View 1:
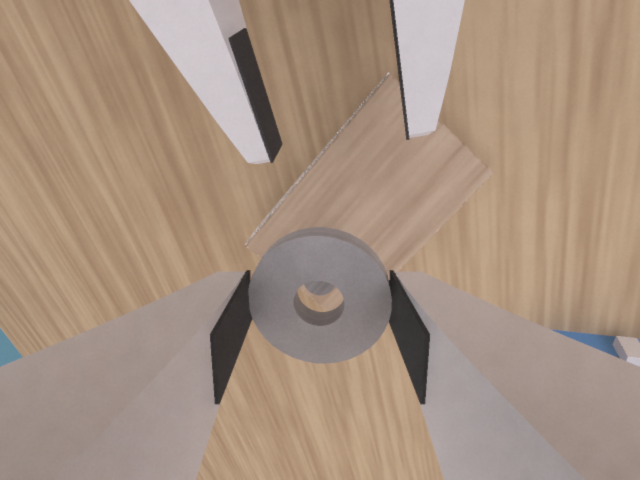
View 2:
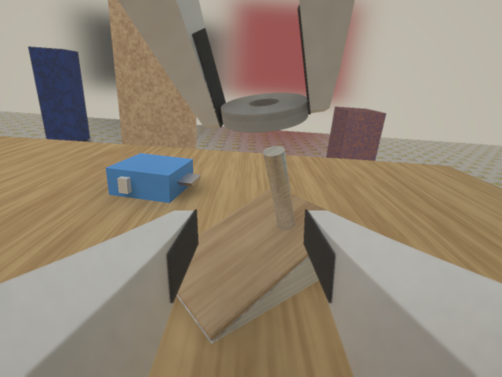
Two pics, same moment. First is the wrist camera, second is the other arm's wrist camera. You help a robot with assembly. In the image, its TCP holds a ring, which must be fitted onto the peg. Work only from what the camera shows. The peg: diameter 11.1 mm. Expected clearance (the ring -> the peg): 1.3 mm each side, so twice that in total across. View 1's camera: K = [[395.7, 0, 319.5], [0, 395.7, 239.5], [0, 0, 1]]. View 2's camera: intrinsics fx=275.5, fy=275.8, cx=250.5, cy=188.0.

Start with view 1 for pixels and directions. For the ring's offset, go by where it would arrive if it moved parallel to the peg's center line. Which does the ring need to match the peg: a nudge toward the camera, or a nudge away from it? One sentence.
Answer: It needs a nudge away from the camera.

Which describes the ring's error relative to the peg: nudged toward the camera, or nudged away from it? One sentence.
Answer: It's nudged toward the camera.

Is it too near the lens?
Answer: Yes

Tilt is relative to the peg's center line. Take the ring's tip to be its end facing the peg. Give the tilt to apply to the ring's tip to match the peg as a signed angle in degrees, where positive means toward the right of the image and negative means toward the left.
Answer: -4°

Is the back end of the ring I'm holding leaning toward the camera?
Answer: No.

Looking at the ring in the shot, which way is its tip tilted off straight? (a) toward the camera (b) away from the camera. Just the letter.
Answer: a

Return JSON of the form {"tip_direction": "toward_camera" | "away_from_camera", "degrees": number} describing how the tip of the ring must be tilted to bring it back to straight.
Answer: {"tip_direction": "away_from_camera", "degrees": 5}
